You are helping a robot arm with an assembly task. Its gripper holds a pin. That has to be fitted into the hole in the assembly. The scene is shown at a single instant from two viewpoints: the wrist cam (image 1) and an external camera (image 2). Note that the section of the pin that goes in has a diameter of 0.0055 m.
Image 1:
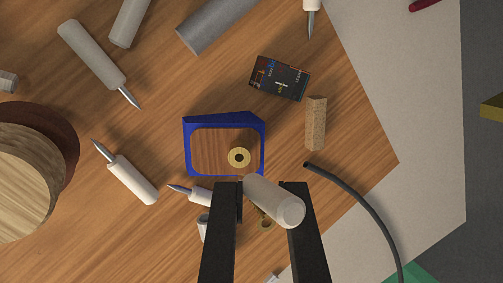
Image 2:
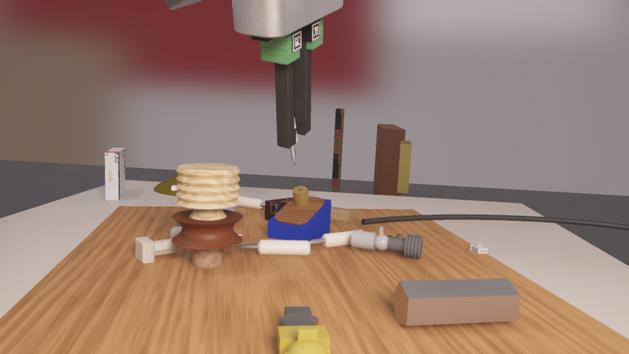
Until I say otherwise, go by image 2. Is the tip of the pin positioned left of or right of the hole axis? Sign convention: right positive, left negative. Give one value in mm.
-1.1

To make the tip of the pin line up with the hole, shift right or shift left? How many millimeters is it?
Right, 1.1 mm

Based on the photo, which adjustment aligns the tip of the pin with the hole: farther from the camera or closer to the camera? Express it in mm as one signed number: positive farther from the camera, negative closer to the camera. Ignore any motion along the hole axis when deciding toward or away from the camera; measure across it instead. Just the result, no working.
-0.8

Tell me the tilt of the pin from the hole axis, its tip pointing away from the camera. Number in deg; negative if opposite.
-25

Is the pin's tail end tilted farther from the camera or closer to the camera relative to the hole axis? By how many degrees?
Farther, 25°
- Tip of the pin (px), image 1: [238, 175]
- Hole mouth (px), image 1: [239, 157]
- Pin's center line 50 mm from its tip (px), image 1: [274, 200]
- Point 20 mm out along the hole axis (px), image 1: [238, 171]
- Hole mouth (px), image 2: [299, 189]
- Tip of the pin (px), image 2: [294, 165]
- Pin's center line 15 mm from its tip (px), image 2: [292, 150]
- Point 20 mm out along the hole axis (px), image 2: [297, 172]
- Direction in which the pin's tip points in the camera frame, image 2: [0.15, 0.99, 0.03]
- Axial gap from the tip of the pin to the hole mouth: 27.9 mm
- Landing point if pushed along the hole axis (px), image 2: [298, 189]
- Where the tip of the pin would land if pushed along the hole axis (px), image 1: [239, 155]

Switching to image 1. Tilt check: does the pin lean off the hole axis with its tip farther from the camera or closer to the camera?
Farther

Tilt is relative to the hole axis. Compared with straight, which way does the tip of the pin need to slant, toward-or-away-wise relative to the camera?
Toward the camera
